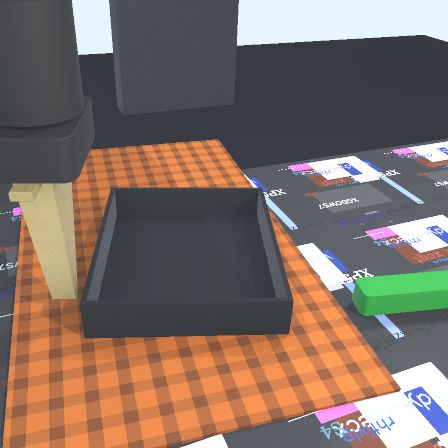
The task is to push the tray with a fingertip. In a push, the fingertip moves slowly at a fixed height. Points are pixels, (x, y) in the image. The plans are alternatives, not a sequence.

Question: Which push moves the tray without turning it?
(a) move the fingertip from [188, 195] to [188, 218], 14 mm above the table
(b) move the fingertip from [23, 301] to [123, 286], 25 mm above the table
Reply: (a)

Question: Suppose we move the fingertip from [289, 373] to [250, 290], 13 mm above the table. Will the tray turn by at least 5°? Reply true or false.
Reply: true

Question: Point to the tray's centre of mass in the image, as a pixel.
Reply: [187, 257]

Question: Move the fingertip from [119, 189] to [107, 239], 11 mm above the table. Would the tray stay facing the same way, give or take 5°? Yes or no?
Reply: No

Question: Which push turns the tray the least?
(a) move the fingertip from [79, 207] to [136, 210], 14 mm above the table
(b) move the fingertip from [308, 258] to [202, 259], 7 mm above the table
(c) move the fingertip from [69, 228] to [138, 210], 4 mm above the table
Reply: (b)

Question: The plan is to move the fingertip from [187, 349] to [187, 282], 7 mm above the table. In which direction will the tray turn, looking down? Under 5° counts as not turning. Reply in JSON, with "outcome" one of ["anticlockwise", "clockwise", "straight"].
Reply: {"outcome": "straight"}
